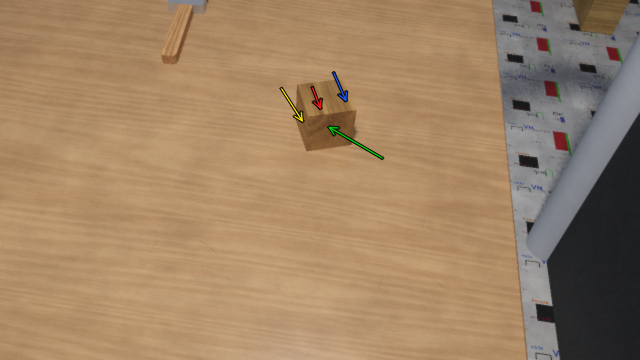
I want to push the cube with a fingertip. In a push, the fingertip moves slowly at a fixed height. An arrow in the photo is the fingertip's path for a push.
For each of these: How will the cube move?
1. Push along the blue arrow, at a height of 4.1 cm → It slides, and turns clockwise by about 45° (seen from above).
